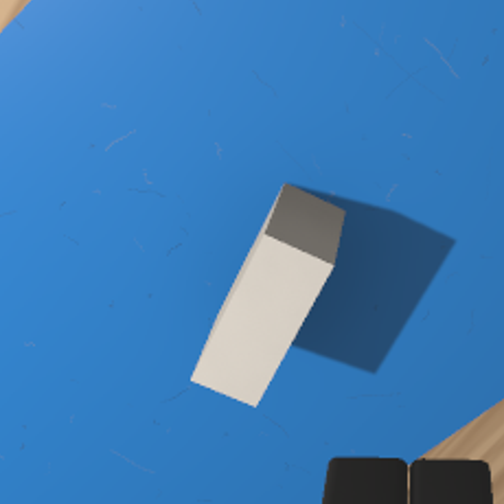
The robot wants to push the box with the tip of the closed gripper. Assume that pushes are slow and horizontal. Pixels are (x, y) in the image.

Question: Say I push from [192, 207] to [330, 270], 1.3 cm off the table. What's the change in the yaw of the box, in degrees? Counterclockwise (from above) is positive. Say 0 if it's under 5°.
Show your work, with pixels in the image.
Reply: In the image, it goes mostly right.
The center of mass is at [270, 292]. Projected to the push's height, it's at [274, 281].
The push's line passes above the center of mass.
Pushing right, above the center of mass, turns it clockwise.
Answer: -56
